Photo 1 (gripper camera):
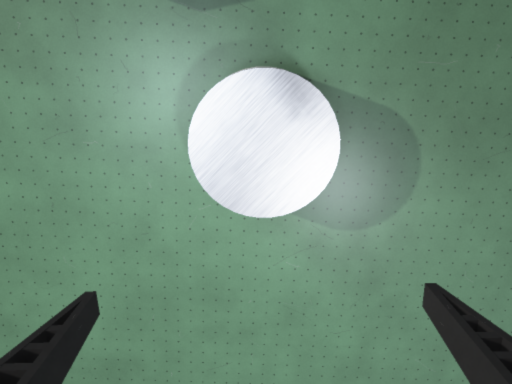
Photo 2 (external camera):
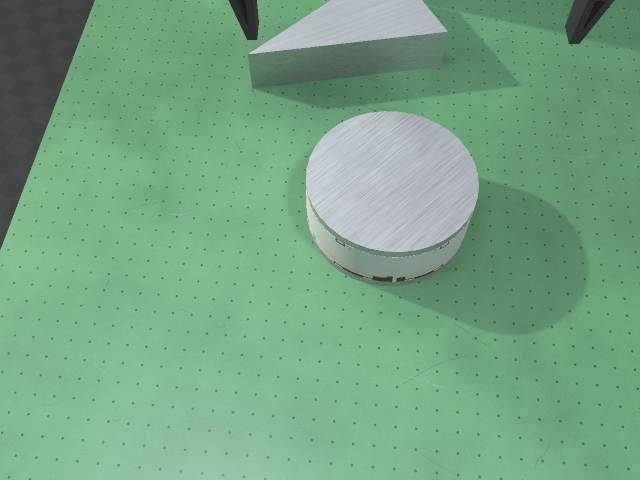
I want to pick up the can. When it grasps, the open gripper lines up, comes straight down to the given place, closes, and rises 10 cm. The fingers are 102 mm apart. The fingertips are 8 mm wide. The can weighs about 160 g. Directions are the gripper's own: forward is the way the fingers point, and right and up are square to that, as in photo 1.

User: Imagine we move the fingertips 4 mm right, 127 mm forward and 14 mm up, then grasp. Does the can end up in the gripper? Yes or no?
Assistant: Yes

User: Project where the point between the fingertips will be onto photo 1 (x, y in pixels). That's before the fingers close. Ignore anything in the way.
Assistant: [262, 158]

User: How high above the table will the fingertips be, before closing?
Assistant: 22 mm

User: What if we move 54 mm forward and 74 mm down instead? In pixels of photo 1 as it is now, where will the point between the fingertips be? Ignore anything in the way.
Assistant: [262, 368]

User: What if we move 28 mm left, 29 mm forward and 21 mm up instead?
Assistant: [180, 205]
